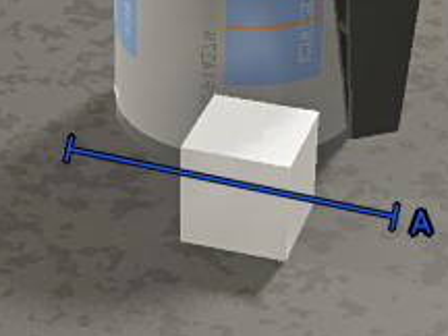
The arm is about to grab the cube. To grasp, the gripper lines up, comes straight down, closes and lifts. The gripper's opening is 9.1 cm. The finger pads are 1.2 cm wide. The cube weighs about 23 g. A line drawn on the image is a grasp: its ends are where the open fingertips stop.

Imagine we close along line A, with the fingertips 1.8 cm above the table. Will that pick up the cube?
Yes.
